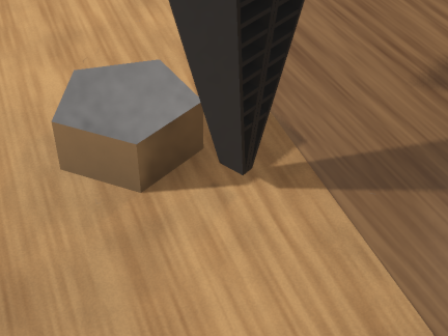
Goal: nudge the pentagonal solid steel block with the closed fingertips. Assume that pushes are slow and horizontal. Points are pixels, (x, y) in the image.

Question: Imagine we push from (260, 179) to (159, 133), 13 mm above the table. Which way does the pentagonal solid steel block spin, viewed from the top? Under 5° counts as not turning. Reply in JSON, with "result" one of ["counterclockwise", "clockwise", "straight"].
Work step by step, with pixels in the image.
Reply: In the image, it goes mostly left.
The center of mass is at (127, 121).
The push's line passes through the center of mass.
Pushing left, through the center of mass, slides it with almost no turn.
Answer: {"result": "straight"}
